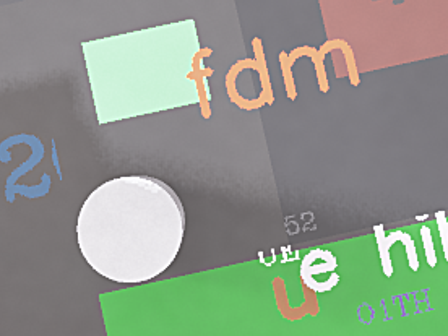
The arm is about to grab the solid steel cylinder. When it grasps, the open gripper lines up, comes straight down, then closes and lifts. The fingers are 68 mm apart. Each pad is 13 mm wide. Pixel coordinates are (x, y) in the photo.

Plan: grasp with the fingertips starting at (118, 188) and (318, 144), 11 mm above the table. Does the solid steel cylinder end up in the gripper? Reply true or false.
false
